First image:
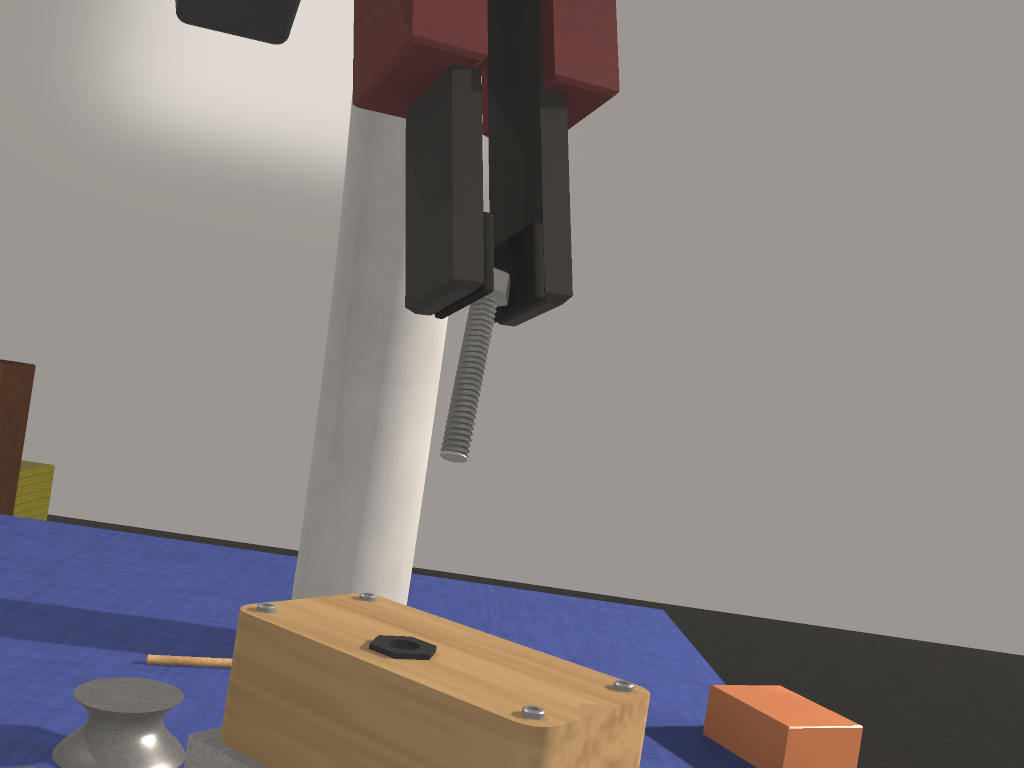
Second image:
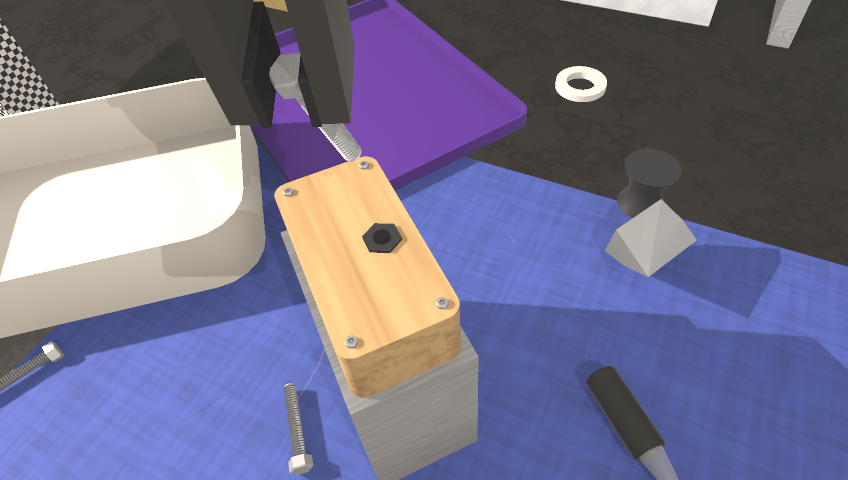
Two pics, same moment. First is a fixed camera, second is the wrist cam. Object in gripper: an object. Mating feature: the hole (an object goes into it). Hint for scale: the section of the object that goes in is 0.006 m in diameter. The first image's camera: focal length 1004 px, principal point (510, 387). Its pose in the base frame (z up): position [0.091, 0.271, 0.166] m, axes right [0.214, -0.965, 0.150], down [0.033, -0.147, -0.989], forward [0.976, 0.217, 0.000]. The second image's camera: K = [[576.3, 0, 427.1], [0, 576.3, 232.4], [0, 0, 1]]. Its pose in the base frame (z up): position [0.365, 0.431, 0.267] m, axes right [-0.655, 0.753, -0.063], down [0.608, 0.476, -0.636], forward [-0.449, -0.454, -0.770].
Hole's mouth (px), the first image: (403, 644)
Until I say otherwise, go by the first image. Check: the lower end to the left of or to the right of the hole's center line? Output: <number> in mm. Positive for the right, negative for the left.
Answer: +4.3
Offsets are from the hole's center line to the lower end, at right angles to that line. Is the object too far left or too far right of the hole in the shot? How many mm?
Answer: Right, 4.3 mm
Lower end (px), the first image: (453, 458)
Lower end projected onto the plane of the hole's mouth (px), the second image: (370, 234)
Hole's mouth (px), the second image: (381, 236)
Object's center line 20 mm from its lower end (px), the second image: (325, 118)
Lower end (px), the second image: (352, 153)
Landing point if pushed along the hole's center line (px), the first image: (424, 646)
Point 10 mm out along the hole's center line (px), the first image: (411, 595)
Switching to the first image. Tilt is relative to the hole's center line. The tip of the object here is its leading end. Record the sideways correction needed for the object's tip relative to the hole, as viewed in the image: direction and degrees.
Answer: Right, 3°
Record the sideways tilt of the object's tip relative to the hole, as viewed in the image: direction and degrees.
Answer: Left, 3°
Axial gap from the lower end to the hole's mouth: 38.5 mm
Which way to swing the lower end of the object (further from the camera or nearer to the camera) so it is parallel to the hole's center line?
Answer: Further
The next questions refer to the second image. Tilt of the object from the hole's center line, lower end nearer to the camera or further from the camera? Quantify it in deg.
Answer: Further, 16°
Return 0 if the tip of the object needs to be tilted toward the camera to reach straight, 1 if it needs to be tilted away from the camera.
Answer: 0
